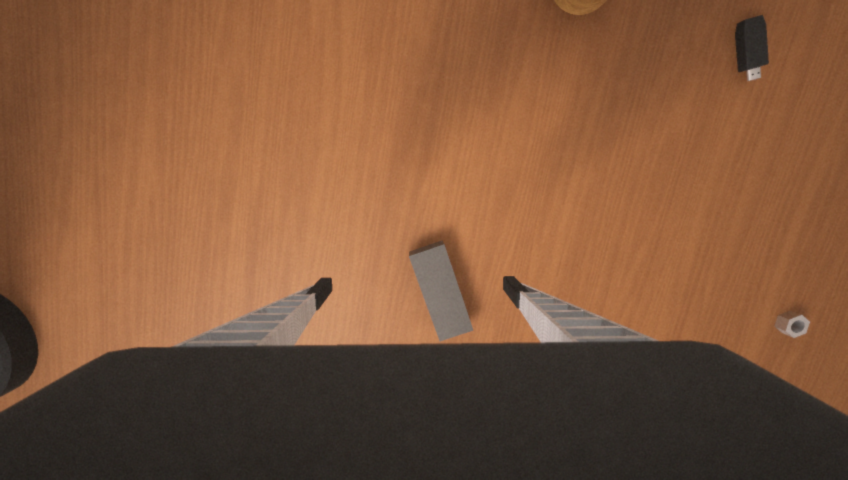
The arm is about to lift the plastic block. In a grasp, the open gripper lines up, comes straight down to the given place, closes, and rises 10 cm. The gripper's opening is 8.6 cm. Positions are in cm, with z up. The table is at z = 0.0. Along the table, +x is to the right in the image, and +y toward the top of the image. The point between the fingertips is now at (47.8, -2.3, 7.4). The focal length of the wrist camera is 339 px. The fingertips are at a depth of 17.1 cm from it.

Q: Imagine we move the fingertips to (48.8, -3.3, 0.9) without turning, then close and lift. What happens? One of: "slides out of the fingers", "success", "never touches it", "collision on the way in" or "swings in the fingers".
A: success
